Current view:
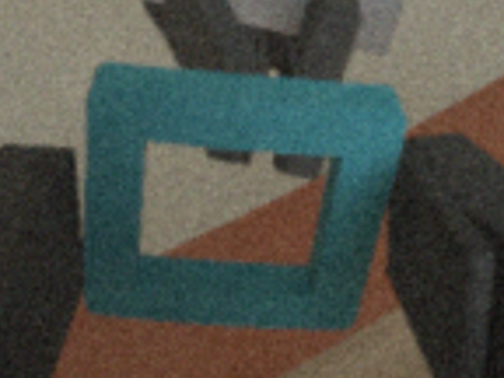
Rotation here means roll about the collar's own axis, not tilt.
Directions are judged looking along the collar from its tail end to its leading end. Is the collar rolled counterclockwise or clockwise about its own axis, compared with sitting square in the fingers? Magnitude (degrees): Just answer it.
7° clockwise
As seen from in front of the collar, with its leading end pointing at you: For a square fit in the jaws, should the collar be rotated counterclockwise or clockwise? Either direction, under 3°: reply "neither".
Clockwise
